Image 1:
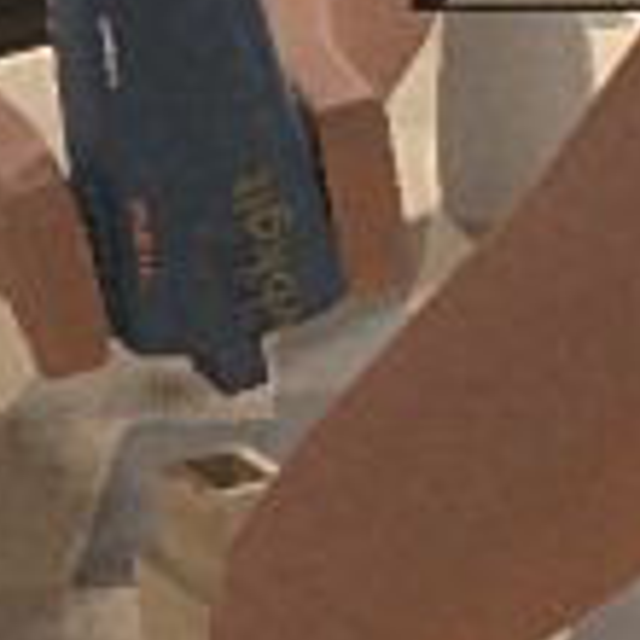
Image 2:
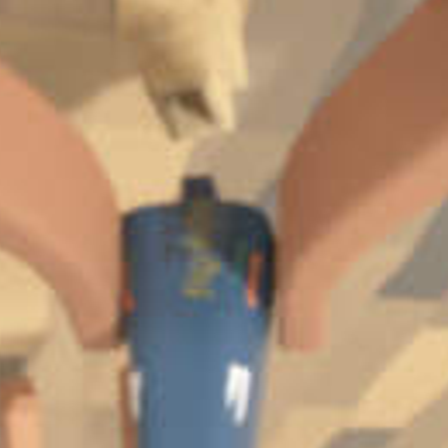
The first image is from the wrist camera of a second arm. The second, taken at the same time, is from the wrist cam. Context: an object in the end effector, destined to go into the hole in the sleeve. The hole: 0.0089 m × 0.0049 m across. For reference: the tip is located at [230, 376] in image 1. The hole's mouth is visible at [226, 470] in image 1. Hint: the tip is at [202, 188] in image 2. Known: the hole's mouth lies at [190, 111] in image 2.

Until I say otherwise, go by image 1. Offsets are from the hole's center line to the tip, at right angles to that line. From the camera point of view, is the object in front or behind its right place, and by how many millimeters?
In front, 4 mm
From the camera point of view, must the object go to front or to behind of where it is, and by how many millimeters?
To behind, 4 mm
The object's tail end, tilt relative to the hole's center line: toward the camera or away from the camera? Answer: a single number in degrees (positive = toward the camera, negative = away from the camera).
+6
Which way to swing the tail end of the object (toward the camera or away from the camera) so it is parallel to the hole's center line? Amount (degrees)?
Away, 6°
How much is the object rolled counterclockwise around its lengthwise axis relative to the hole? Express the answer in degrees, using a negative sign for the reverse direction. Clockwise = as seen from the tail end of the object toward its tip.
-4
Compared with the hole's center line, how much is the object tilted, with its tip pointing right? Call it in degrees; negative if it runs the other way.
+5
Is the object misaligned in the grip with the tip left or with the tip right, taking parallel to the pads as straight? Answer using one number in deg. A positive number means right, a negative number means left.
0
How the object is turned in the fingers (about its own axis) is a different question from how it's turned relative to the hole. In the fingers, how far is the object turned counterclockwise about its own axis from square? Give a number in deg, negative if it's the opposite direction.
+8
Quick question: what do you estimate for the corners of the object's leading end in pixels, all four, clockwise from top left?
[192, 368], [235, 353], [270, 384], [225, 400]
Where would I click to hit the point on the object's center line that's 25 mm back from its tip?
[165, 58]
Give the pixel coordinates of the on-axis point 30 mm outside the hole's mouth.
[184, 86]
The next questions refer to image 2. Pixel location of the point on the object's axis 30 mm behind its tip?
[197, 423]
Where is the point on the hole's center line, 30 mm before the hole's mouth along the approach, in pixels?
[212, 329]
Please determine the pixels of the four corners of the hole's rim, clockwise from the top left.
[161, 96], [200, 87], [218, 126], [181, 134]
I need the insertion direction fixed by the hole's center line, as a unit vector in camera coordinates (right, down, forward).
[-0.11, -0.93, 0.36]
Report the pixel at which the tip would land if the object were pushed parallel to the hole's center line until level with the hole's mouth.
[196, 129]
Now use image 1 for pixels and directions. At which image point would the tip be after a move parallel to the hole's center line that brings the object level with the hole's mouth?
[242, 484]
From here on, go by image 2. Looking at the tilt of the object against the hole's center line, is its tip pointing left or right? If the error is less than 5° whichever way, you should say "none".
Right
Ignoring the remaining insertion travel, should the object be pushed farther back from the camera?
No.
